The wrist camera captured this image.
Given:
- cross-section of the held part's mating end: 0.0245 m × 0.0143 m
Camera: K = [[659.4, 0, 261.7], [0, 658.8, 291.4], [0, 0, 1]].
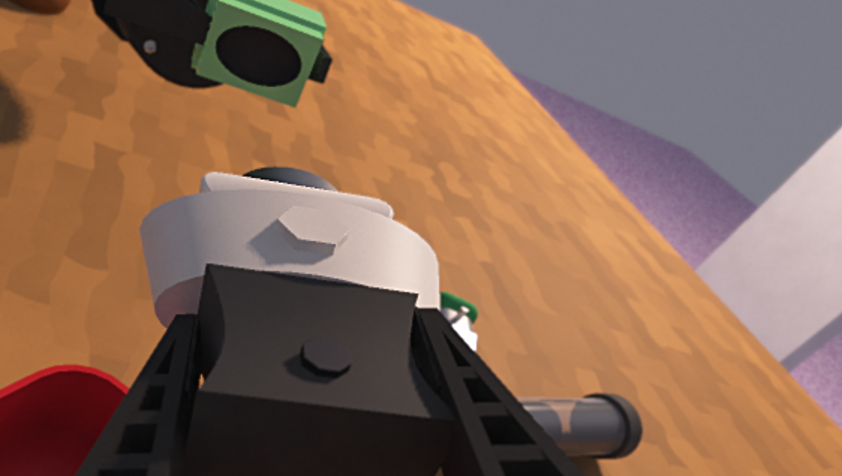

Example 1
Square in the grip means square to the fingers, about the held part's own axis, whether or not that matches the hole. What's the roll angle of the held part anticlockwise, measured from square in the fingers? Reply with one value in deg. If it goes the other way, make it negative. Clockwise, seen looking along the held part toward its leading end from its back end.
-13
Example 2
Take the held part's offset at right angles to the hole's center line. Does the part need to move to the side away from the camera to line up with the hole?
No
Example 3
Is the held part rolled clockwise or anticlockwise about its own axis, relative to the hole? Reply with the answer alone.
Anticlockwise
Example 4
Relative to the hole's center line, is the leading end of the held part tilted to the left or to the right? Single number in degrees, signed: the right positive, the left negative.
0
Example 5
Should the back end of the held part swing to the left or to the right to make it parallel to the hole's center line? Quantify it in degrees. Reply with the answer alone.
0 deg
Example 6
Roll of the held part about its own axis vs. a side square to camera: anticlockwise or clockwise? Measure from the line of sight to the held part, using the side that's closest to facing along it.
Clockwise
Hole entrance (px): (258, 57)
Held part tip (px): (286, 195)
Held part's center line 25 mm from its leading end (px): (293, 260)
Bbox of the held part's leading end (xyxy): [233, 166, 338, 223]
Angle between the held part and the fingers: 2 deg
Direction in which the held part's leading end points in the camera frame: [-0.03, -0.60, 0.80]
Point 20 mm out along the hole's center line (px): (261, 80)
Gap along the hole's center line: 70 mm
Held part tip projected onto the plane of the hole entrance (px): (271, 83)
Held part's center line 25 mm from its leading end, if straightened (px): (294, 260)
